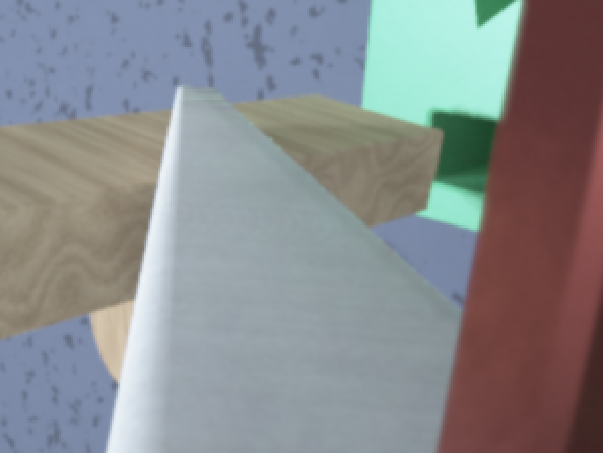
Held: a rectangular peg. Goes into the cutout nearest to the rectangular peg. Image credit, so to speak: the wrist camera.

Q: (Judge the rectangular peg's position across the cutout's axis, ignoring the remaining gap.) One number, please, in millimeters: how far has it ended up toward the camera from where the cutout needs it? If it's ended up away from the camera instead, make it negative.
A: -5 mm
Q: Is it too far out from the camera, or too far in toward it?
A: Too far out from the camera, 5 mm.
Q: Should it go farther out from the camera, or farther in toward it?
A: Farther in toward the camera, 5 mm.
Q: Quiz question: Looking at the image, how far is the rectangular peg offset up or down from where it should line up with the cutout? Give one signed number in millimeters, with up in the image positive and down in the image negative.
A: +7 mm
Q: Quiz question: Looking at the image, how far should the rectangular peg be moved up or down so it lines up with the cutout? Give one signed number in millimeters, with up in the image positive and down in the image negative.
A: -7 mm
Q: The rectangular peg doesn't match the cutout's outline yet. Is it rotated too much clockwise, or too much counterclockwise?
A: It's rotated too much clockwise.
